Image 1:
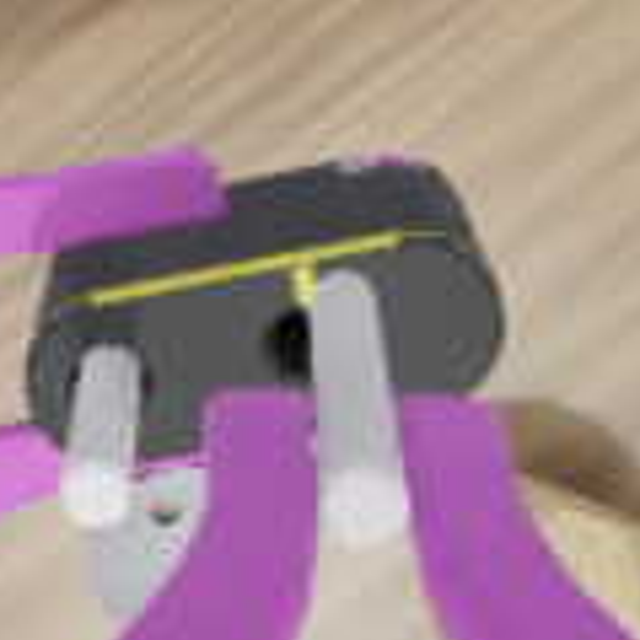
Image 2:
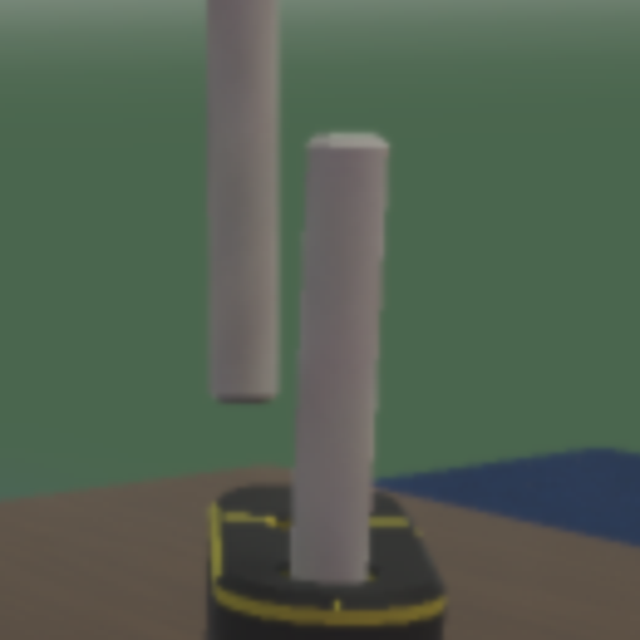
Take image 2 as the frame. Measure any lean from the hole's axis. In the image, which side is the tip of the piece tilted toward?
Right
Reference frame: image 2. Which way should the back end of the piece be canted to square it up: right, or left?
It should be canted right.
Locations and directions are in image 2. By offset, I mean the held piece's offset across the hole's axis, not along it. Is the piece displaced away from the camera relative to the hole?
Yes
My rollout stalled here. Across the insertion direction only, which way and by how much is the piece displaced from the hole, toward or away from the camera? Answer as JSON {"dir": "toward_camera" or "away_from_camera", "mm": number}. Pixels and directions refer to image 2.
{"dir": "away_from_camera", "mm": 3.7}
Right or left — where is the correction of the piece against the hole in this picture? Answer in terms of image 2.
Right
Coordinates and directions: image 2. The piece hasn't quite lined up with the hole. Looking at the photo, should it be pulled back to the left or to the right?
It should be pulled back to the right.
